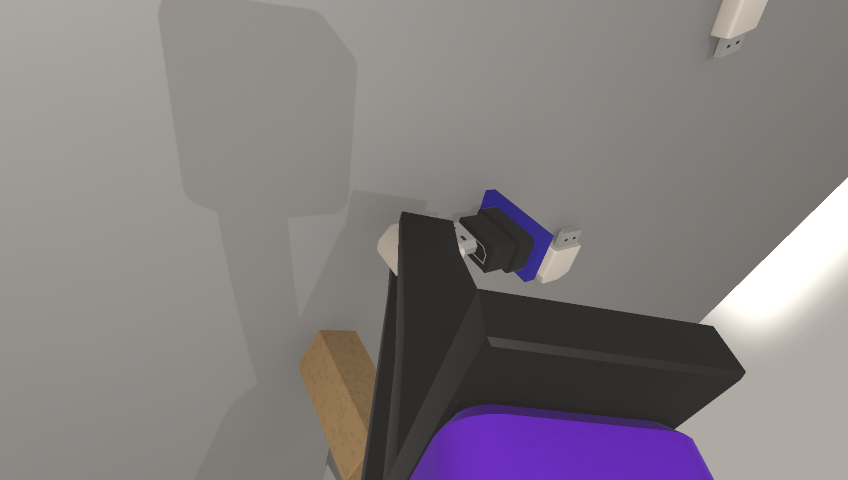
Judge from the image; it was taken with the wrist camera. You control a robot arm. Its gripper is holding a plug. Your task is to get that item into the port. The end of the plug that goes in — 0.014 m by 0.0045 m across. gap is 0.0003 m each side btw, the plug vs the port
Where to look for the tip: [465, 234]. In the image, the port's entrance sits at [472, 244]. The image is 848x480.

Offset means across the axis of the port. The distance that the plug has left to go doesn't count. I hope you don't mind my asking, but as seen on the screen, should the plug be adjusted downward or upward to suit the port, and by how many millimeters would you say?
Downward, 4.0 mm
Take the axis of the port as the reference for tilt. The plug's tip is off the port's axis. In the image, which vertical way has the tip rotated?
Up
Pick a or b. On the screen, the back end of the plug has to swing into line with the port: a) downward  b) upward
b
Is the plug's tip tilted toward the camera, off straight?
No.
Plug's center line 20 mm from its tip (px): [419, 247]
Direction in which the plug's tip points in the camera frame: [0.81, -0.23, 0.54]
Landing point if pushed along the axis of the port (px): [469, 234]
